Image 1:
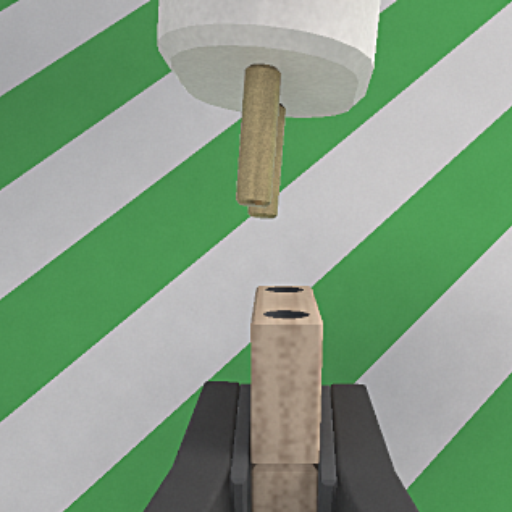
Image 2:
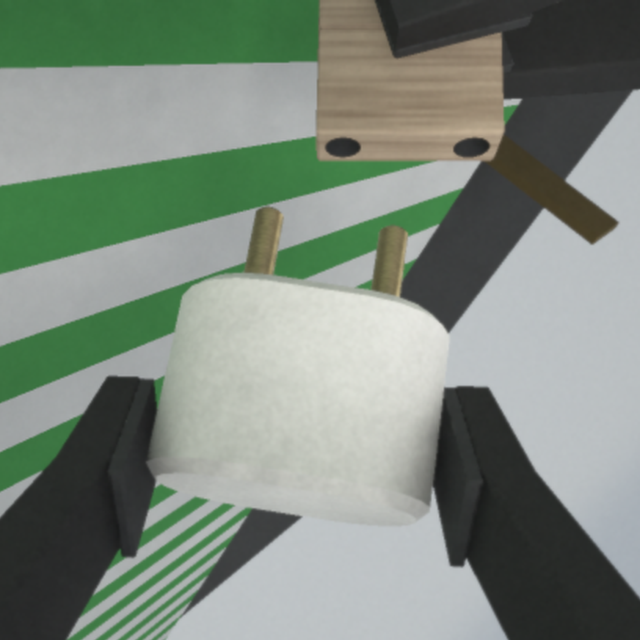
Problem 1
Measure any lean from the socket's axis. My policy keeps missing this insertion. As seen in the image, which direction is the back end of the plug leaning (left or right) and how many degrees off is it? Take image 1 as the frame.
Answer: Right, 4.4 degrees

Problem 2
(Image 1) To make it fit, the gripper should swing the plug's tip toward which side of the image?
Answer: Right

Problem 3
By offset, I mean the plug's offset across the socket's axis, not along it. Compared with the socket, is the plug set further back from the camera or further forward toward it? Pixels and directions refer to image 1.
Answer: Further back

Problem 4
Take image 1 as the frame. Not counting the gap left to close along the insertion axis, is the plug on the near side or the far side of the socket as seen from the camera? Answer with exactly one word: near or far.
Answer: far

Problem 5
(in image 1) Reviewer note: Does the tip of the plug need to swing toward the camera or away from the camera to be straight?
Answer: The tip needs to swing 7.4° away from the camera.

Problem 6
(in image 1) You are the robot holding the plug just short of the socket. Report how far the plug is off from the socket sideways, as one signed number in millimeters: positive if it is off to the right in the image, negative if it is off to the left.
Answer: -3.6 mm

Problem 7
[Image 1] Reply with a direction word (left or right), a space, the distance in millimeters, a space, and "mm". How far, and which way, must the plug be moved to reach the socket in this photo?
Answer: right 3.6 mm
